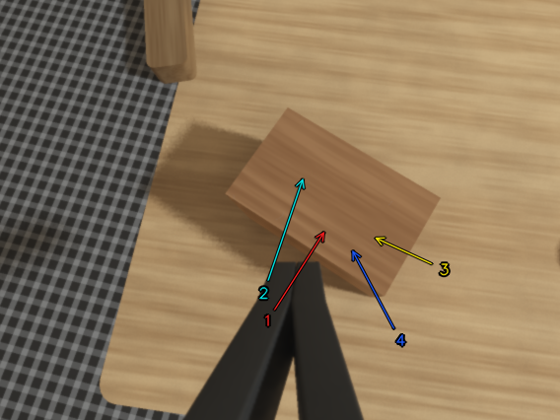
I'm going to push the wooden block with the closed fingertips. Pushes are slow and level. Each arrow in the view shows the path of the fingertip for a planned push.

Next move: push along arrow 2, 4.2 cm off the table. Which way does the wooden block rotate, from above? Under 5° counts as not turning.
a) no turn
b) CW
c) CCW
b
